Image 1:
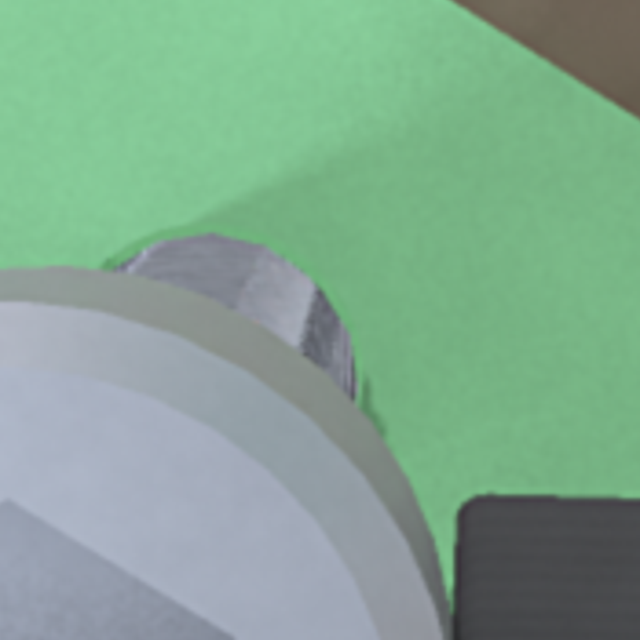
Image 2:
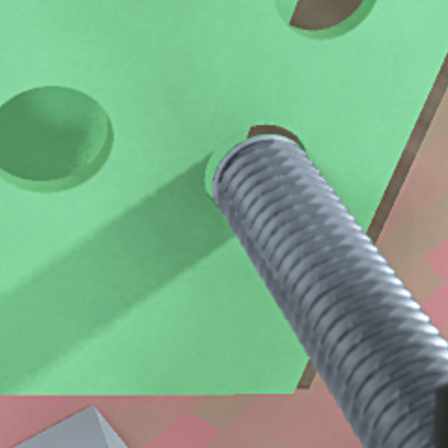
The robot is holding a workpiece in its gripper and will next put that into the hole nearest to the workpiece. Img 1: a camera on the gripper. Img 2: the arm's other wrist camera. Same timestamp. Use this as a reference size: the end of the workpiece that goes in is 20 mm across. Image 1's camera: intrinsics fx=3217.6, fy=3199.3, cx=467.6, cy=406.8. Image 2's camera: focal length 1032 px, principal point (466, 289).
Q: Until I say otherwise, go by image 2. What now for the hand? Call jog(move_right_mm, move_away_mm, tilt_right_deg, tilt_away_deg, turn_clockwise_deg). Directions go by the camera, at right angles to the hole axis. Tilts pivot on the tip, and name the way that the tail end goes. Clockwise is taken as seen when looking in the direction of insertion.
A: jog(0.0, -0.1, 0, 0, 0)
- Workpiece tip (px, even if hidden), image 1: (209, 378)
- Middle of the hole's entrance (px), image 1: (209, 375)
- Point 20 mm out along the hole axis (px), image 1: (188, 415)
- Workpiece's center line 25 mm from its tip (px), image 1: (182, 429)
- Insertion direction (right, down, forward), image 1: [-0.02, -0.13, 0.99]
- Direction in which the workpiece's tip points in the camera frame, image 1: [-0.01, -0.13, 0.99]
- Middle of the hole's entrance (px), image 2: (257, 171)
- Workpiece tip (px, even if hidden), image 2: (260, 176)
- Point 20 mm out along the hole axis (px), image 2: (295, 229)
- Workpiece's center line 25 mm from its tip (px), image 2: (309, 249)
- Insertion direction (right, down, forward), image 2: [-0.48, -0.59, 0.65]
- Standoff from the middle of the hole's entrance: 1.5 mm
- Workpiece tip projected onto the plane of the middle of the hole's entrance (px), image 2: (257, 172)
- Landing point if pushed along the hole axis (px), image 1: (211, 375)

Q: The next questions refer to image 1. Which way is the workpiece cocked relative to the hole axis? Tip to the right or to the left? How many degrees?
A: 0.2° right
